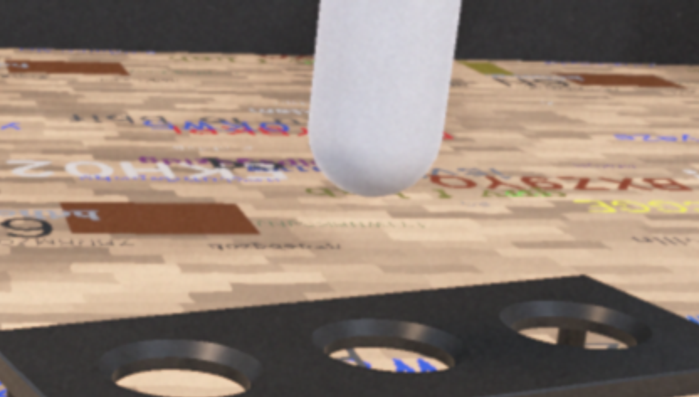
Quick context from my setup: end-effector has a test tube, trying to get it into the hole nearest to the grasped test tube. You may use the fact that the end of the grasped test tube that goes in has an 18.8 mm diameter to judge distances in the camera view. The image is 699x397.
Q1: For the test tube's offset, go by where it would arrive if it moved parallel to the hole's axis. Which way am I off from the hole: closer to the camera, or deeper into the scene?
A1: Closer to the camera.
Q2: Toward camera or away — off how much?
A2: 2 mm toward the camera.
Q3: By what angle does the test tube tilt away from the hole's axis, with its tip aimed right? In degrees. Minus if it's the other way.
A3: -1
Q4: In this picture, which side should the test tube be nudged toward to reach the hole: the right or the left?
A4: It should be nudged toward the right.
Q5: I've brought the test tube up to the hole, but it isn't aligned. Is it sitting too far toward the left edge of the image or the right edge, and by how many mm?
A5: The left edge, 6 mm
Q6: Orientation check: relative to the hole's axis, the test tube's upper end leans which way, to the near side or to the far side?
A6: near side
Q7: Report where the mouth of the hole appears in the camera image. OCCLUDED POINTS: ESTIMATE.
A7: (390, 344)
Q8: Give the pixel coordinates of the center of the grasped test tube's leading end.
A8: (367, 194)
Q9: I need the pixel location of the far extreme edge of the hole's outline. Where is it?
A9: (391, 324)
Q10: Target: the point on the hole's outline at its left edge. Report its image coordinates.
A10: (325, 337)
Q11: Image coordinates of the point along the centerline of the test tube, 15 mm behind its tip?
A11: (379, 89)
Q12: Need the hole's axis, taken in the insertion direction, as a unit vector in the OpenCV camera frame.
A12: [-0.05, 0.93, 0.37]
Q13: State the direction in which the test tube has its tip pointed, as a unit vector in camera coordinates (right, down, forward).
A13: [-0.06, 0.92, 0.40]
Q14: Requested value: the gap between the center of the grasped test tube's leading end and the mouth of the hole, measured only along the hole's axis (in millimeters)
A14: 23
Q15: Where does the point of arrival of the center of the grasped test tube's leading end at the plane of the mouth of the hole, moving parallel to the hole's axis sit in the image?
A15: (352, 345)
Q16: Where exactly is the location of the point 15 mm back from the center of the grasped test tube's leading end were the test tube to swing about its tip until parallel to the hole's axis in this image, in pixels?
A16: (378, 88)
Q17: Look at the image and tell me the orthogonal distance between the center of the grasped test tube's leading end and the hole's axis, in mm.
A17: 6
